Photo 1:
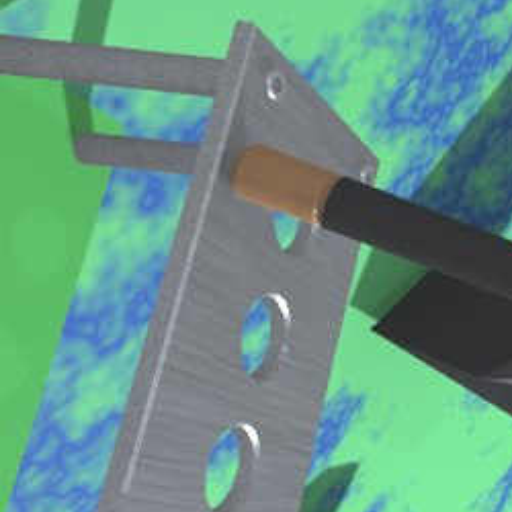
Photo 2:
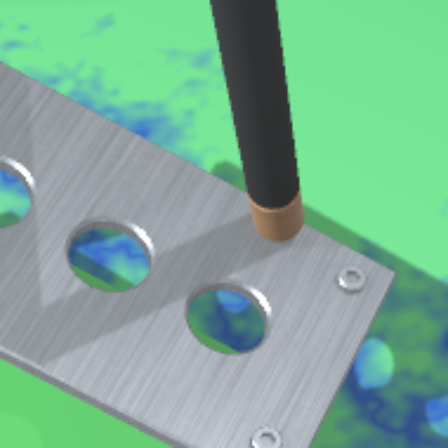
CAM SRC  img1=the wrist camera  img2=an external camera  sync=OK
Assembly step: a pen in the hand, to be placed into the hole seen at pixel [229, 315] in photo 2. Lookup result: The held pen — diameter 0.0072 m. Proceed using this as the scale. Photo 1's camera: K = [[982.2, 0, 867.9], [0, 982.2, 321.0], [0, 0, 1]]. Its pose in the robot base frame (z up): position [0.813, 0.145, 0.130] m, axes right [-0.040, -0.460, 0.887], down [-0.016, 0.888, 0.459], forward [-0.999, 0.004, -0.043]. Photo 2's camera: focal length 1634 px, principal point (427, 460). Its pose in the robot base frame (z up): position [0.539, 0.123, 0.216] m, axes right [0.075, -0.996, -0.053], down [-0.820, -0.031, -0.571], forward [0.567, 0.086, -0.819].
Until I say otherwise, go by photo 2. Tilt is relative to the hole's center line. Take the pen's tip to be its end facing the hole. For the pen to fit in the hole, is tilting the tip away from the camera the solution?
No
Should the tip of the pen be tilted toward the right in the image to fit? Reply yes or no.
no
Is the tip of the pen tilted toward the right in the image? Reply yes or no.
yes
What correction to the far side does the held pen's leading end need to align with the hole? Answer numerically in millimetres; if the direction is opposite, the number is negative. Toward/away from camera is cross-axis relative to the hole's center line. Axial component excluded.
-17.1
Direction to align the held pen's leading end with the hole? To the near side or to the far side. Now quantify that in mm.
17.1 mm to the near side
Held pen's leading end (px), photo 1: (240, 166)
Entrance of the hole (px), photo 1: (298, 214)
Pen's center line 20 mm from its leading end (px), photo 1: (405, 229)
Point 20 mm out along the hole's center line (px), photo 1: (443, 229)
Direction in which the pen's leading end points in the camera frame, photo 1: [-0.90, -0.36, -0.25]
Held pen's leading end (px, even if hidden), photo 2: (279, 221)
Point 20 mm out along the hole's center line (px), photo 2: (262, 236)
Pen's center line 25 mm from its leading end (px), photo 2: (264, 134)
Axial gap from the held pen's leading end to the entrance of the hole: 1.0 mm
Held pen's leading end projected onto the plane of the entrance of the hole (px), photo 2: (277, 225)
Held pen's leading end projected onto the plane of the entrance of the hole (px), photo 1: (232, 165)
